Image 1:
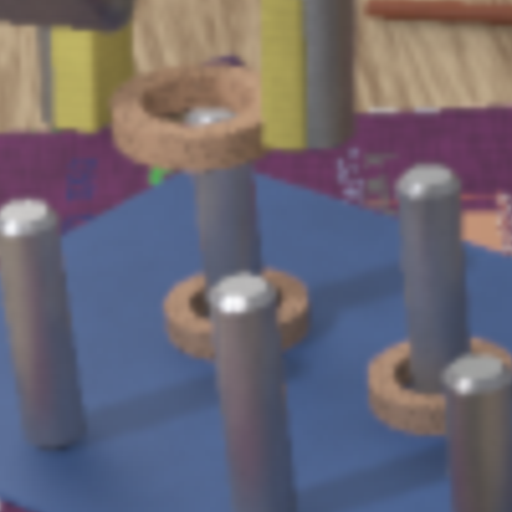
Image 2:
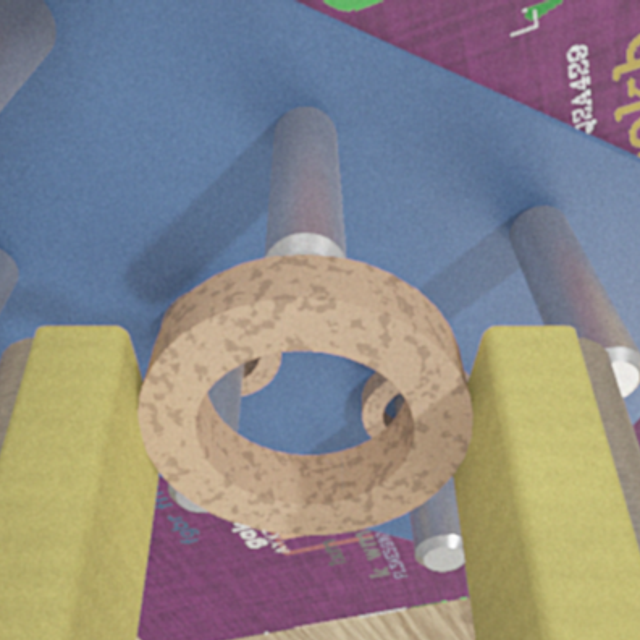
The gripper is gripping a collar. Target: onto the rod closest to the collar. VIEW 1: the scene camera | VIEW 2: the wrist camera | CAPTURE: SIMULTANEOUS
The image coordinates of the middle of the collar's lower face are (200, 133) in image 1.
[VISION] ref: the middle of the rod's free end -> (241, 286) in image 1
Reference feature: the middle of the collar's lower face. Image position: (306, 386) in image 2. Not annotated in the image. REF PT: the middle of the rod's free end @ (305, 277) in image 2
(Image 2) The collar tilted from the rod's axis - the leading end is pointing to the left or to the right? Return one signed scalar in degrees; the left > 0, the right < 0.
-1

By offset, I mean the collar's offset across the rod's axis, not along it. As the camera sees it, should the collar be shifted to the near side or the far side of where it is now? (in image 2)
the far side

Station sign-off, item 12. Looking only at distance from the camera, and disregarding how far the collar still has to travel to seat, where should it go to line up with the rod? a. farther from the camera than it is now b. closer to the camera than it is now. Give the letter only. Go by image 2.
a

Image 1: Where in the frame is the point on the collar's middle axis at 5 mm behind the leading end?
(198, 110)

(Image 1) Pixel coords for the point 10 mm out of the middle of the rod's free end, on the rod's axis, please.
(237, 242)

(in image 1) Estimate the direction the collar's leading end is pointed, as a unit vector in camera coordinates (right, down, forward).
[-0.04, 0.84, 0.54]

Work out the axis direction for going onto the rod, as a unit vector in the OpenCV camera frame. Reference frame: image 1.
[-0.02, 0.85, 0.53]

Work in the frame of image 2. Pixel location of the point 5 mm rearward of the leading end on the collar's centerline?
(305, 419)

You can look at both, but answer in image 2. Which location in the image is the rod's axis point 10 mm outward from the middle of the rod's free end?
(305, 314)

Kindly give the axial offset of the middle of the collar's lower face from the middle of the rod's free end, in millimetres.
40.0

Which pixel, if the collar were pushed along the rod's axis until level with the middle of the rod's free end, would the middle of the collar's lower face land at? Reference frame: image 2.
(306, 205)

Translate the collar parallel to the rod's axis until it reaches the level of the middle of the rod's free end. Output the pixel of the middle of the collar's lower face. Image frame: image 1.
(220, 315)

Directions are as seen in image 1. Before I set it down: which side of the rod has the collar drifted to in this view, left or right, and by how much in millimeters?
Left, 4.8 millimeters

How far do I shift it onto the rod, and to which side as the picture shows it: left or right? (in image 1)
4.8 mm to the right

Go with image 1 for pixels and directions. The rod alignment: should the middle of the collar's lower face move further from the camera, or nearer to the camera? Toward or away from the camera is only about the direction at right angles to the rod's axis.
Further

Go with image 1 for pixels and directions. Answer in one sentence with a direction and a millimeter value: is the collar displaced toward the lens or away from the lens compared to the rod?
It is displaced 11.6 mm toward the lens.

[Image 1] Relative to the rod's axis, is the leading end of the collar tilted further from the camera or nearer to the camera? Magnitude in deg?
1° further
